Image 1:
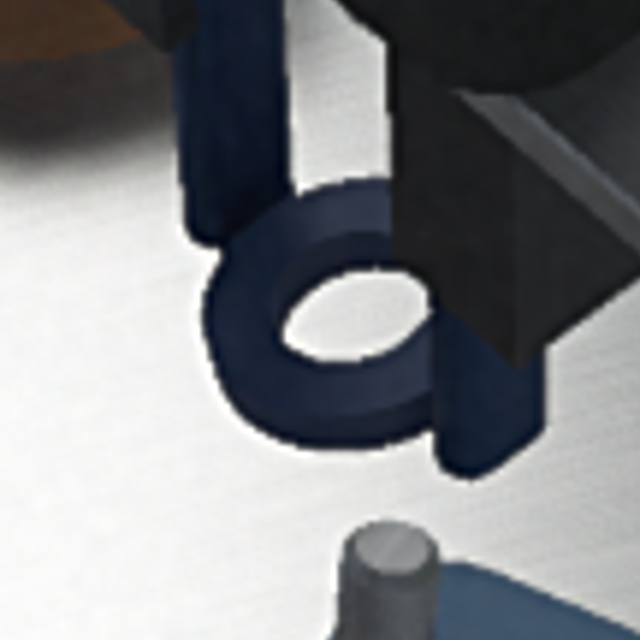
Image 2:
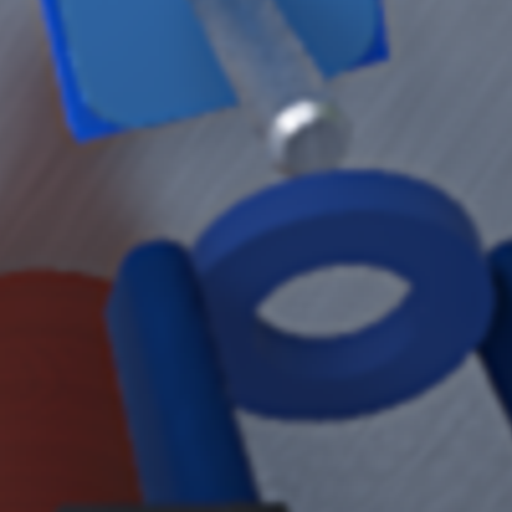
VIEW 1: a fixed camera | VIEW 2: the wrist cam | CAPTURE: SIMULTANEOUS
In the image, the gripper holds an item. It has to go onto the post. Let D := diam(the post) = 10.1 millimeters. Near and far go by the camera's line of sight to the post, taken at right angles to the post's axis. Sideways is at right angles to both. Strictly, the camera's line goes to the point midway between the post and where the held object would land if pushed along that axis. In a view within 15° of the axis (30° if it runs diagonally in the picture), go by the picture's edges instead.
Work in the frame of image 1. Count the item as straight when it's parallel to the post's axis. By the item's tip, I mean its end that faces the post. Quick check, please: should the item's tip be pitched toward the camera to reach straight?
Yes
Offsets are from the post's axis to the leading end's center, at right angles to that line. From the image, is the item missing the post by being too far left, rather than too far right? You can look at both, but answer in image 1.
Yes
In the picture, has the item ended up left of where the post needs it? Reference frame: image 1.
Yes
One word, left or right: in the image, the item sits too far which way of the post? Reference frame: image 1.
left
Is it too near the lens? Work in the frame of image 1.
No
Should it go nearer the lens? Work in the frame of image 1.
Yes
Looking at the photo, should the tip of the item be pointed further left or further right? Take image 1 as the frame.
It should be pointed further left.
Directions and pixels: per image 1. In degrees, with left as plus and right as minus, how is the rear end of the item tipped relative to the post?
+14°
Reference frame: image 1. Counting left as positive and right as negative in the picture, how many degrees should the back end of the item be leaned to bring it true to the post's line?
-14°
